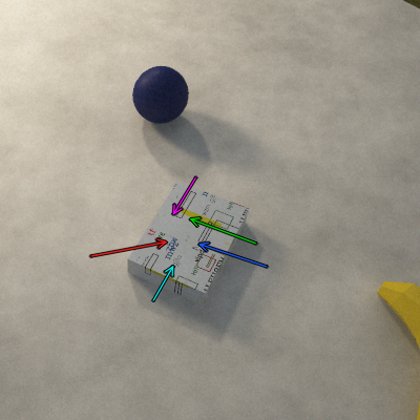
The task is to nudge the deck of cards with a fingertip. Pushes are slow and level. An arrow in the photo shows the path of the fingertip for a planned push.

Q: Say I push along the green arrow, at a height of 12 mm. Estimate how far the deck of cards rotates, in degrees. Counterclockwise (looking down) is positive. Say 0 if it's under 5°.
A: 38
